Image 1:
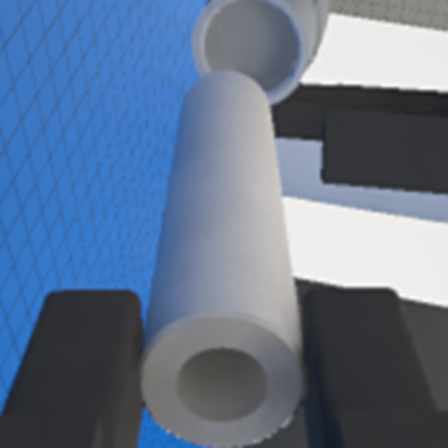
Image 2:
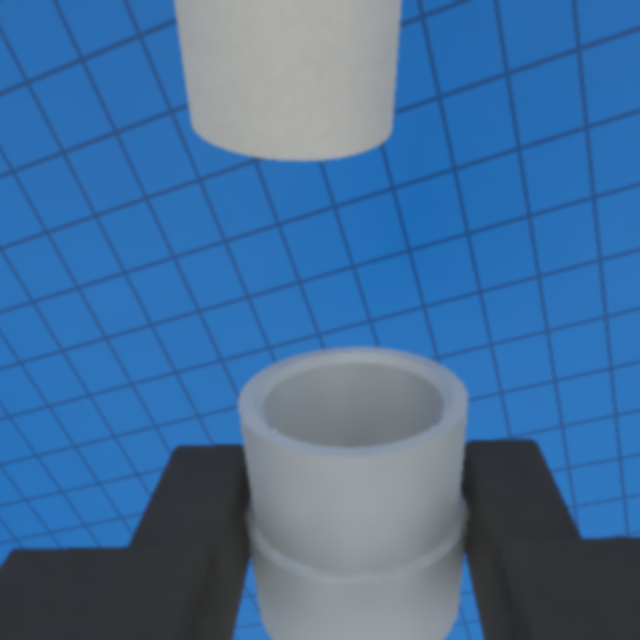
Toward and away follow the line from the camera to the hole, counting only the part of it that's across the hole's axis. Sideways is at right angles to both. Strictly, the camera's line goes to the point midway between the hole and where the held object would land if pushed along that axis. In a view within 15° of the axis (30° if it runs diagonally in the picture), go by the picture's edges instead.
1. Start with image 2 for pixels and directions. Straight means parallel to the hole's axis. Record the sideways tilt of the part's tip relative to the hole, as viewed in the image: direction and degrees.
Left, 3°
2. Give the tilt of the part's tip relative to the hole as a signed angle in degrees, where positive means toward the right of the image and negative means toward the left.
-3°
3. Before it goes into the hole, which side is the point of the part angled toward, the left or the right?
It's angled toward the left.
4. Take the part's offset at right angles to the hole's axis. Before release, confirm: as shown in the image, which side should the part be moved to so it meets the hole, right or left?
Right
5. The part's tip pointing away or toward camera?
away
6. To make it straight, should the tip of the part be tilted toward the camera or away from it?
The tip should be tilted 12° toward the camera.
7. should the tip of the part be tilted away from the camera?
no
